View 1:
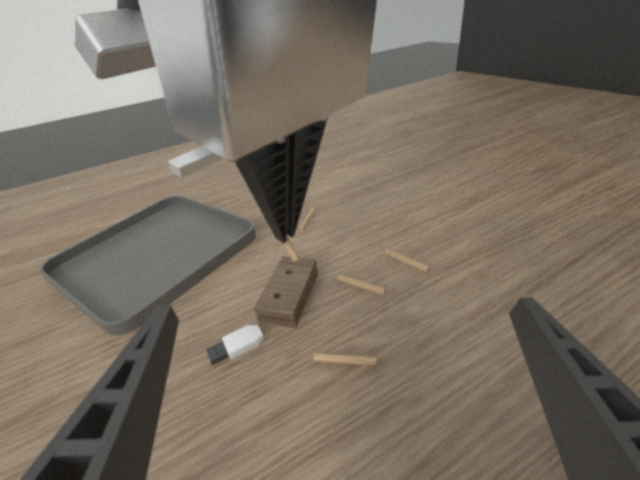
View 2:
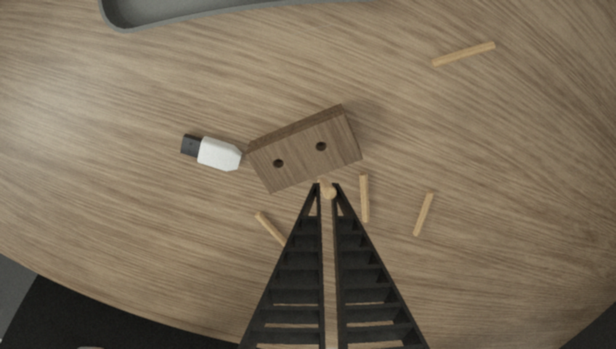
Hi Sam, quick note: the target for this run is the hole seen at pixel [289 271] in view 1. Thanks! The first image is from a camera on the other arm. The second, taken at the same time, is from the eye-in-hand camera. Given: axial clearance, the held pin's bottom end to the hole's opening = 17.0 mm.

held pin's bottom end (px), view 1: (296, 259)
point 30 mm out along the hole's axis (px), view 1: (283, 240)
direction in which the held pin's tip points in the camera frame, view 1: [0.45, 0.87, 0.22]
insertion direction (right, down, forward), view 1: [0.10, 0.80, 0.59]
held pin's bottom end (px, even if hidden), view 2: (322, 182)
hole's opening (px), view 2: (321, 146)
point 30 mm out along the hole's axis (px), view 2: (324, 178)
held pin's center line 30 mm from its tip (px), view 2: (327, 189)
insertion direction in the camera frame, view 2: [-0.01, -0.56, 0.83]
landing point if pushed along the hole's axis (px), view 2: (320, 164)
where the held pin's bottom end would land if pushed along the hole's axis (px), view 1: (299, 277)

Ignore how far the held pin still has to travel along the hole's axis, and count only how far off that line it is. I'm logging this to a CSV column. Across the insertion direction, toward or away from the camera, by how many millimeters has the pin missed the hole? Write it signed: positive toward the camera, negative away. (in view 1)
8.6

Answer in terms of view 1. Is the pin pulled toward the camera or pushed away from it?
pulled

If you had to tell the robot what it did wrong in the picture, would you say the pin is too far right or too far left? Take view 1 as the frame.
I'd say it's too far right.

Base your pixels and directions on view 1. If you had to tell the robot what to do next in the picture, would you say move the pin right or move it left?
I'd say move it left.

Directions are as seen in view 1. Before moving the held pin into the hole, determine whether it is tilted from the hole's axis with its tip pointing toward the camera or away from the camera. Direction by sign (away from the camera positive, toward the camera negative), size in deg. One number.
-24

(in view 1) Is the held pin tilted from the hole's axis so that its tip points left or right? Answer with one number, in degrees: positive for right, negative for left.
17

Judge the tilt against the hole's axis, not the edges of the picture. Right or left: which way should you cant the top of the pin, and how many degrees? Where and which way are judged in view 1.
Right, 17 degrees
